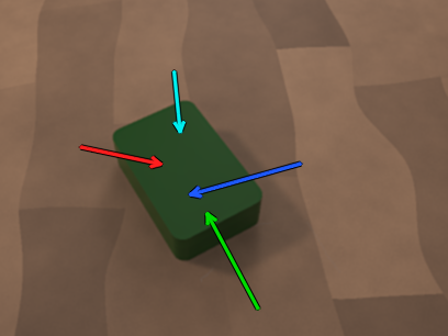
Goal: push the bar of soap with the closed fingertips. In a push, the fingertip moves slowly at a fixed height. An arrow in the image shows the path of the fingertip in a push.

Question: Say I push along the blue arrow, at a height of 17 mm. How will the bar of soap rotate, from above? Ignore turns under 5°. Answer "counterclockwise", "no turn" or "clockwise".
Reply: clockwise
